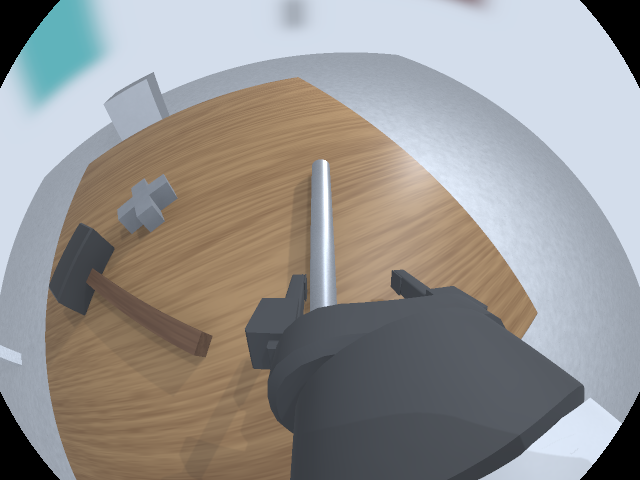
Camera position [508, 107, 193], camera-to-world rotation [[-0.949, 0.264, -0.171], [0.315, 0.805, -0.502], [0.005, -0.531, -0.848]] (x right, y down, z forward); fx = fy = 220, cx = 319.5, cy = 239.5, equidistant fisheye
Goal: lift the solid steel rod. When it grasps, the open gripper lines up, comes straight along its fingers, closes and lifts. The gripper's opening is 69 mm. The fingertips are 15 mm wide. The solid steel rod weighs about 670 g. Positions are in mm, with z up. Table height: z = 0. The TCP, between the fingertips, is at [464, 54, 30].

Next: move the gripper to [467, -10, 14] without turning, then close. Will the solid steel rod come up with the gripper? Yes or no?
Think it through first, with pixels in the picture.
Open fingertips: [286, 230] and [356, 228]
Their height above the table: 14 mm
Way in: clear.
The fingers overlap it by 17 mm from their tips.
Width at the pads: 22 mm
Once gripped, the pads press on it head-on.
Weight: about 670 g
Center of mass: [322, 233]
The pads can hold that.
Answer: Yes
